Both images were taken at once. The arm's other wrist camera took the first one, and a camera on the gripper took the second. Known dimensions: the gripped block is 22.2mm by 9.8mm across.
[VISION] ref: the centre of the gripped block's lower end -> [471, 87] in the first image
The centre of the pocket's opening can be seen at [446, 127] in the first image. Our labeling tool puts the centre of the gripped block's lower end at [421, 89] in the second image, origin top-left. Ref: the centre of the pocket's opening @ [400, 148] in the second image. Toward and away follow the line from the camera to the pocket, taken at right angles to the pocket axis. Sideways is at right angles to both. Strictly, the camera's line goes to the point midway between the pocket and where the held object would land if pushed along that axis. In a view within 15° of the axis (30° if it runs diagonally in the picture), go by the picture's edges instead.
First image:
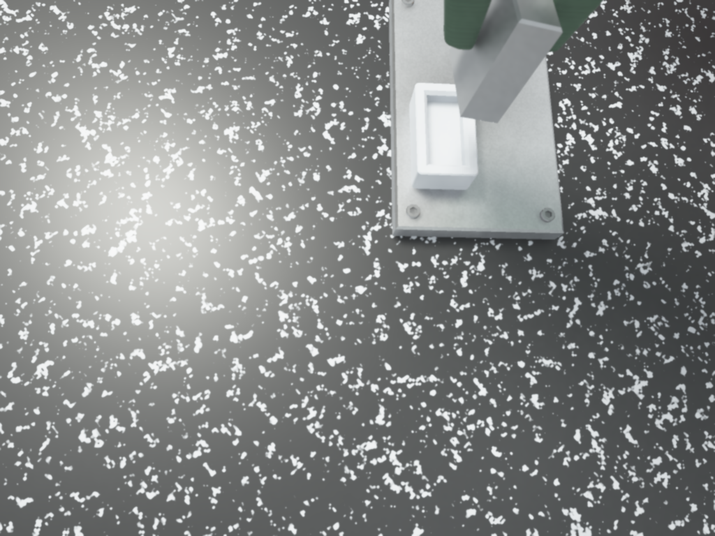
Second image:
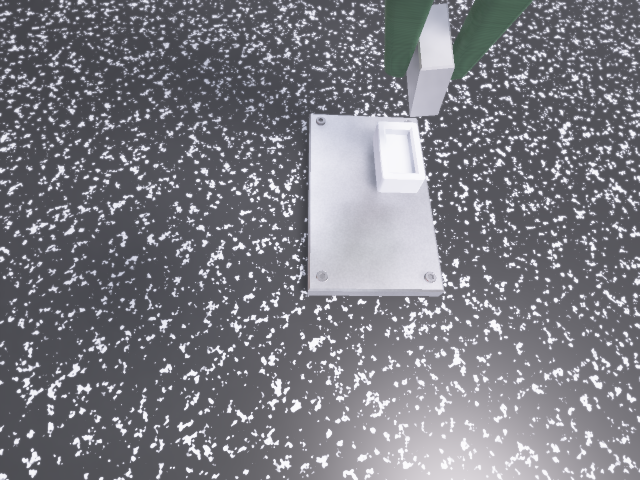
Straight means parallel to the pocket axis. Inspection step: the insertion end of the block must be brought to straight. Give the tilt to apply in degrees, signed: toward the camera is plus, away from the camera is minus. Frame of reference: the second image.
16.1°

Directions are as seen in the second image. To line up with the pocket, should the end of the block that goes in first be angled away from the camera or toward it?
toward

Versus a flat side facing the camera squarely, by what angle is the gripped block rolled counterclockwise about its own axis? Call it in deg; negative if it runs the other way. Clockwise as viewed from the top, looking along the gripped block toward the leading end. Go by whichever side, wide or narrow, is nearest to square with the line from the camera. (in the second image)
16.2

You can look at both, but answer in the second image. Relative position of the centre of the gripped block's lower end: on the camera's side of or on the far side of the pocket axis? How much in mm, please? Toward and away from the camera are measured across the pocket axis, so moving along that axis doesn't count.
far side, 4.8 mm

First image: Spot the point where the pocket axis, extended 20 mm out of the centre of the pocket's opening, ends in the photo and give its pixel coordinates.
[464, 90]

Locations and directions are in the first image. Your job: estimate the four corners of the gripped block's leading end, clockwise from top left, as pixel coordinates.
[450, 54], [481, 60], [493, 122], [461, 117]

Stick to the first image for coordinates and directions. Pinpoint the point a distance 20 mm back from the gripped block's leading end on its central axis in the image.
[512, 19]

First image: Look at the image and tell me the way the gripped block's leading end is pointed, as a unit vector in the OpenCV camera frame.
[-0.25, 0.44, 0.86]

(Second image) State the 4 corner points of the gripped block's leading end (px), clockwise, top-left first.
[407, 65], [430, 63], [435, 114], [411, 116]

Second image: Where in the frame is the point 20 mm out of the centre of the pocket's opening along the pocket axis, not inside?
[414, 116]

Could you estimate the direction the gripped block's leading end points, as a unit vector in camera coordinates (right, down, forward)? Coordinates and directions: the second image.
[0.12, 0.22, 0.97]

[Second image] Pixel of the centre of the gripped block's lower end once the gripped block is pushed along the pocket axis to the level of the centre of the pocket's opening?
[400, 140]

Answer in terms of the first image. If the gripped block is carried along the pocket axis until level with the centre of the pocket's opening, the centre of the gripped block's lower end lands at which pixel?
[445, 142]

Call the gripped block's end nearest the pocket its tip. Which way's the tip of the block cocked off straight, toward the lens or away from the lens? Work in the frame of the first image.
Toward

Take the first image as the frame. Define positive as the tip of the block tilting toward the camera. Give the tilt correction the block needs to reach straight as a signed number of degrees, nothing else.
-16.3
